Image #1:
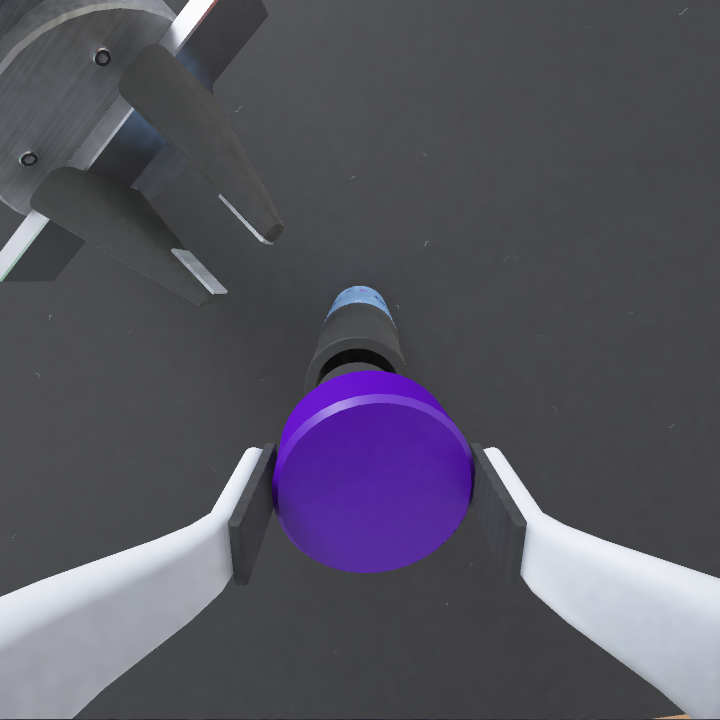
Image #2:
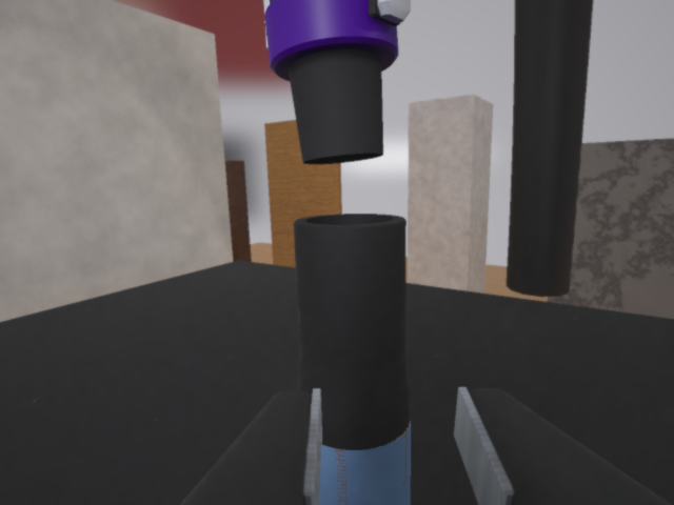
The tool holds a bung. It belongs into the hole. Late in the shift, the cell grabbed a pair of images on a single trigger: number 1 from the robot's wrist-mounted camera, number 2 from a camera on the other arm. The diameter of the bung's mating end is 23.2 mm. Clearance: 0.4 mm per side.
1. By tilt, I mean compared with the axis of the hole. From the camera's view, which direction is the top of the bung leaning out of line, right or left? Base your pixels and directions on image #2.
Left
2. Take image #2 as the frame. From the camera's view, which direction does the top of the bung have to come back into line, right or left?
Right
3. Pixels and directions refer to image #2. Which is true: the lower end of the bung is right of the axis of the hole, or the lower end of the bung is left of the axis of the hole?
left
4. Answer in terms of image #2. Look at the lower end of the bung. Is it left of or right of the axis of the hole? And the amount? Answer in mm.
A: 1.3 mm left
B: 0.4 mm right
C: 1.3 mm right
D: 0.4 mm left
A
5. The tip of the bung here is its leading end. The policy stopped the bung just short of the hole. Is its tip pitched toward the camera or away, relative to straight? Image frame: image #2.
Its tip is pitched toward the camera.
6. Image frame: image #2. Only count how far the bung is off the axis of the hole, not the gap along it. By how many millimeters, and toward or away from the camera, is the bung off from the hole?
1.5 mm toward the camera.
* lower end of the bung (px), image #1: (356, 403)
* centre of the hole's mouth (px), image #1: (357, 388)
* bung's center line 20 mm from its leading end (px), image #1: (365, 442)
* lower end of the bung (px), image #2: (343, 159)
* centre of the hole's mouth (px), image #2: (349, 219)
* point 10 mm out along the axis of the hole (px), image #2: (348, 182)
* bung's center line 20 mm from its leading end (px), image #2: (335, 79)
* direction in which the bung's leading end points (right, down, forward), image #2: [0.09, 0.99, 0.13]
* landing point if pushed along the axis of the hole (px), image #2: (344, 219)
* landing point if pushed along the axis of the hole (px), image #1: (357, 382)
